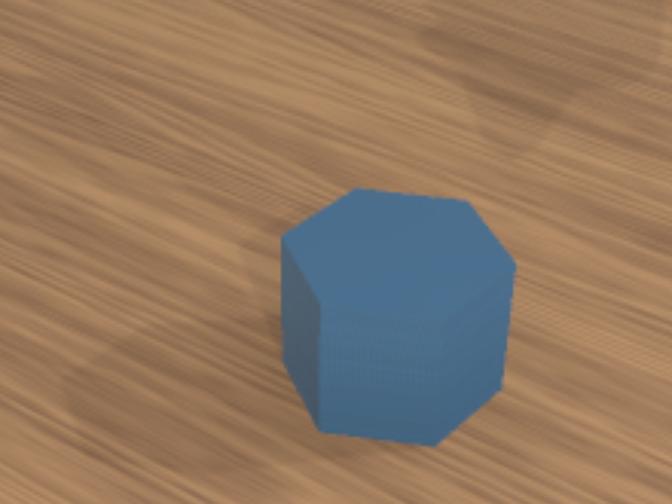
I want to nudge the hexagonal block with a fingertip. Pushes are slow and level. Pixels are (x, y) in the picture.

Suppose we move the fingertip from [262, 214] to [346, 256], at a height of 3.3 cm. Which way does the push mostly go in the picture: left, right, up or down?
right

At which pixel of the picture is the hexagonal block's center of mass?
[394, 314]

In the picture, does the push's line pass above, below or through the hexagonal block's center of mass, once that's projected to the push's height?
Through it

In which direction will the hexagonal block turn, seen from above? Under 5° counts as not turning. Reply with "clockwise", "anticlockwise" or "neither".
neither
